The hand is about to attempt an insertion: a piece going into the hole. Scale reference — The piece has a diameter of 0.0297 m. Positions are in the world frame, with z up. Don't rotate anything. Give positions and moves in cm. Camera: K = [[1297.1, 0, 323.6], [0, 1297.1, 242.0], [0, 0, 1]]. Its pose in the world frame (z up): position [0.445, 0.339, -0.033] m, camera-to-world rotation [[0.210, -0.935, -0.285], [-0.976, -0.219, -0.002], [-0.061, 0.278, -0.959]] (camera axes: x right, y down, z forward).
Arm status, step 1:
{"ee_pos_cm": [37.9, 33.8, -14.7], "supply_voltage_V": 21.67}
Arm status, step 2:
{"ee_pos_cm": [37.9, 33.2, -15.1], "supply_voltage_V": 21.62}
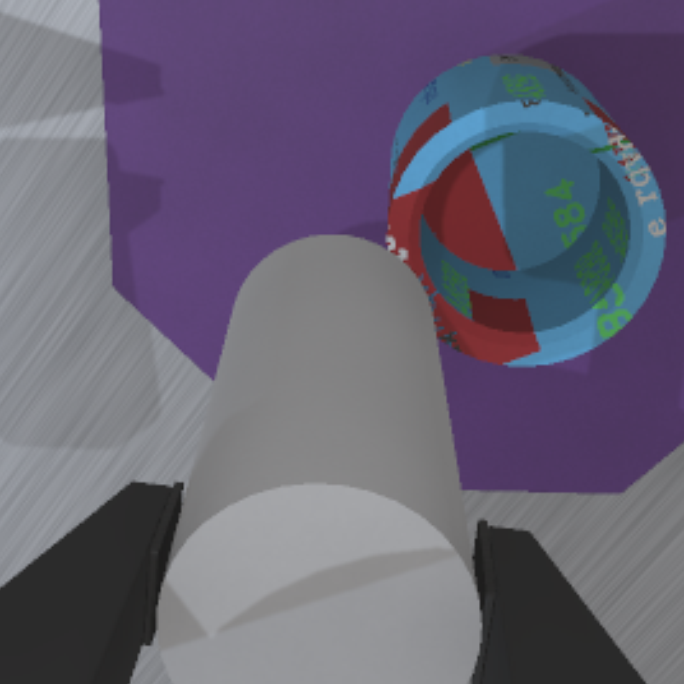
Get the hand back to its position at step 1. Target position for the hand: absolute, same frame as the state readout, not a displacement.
[37.9, 33.8, -14.7]

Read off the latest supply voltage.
21.62 V
